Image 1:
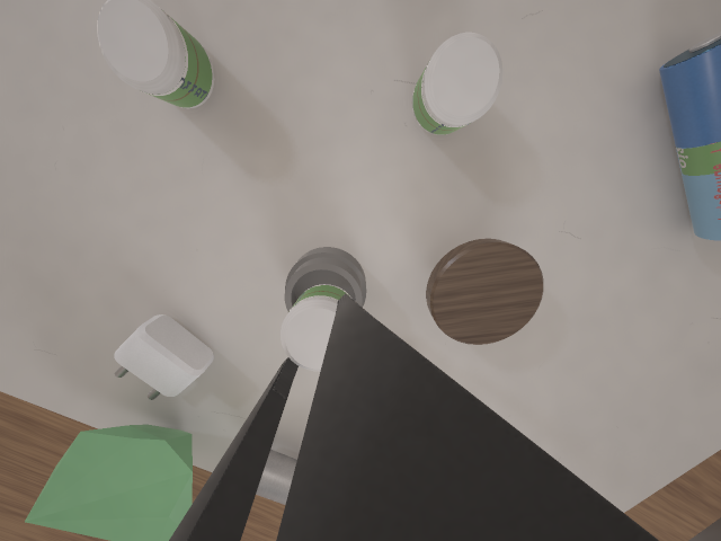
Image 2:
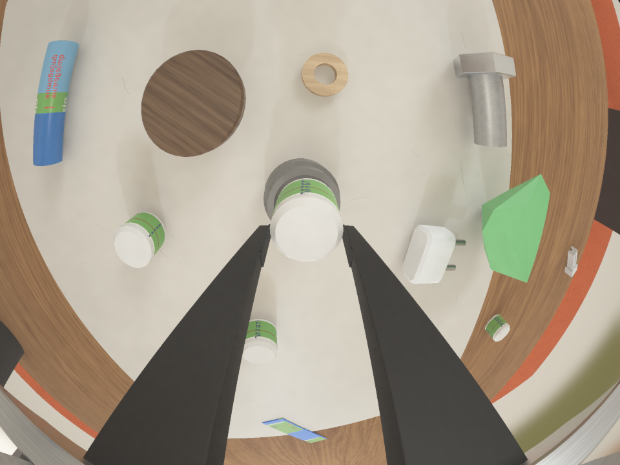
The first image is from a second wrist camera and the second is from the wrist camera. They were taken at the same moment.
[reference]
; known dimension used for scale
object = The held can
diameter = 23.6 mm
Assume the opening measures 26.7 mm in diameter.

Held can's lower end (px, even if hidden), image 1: (326, 312)
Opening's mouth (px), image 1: (323, 300)
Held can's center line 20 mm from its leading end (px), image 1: (319, 334)
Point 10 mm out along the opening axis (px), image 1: (319, 311)
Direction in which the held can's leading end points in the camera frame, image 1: [-0.02, -0.20, 0.98]
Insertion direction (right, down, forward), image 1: [0.01, -0.34, 0.94]
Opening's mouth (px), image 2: (304, 205)
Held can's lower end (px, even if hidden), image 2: (306, 205)
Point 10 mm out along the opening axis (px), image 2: (307, 213)
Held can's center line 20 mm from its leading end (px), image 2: (306, 229)
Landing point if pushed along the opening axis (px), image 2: (304, 199)
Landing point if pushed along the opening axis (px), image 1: (328, 304)
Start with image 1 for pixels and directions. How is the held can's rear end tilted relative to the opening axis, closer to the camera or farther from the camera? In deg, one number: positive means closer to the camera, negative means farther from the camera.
8.4
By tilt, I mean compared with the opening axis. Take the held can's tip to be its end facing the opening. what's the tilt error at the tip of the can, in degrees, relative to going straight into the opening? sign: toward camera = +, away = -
-8.4°
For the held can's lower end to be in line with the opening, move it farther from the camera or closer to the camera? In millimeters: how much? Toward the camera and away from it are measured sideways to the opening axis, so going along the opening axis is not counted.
Closer, 1.0 mm
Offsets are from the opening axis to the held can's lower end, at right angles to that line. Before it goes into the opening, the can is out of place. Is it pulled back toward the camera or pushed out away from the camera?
Pushed out
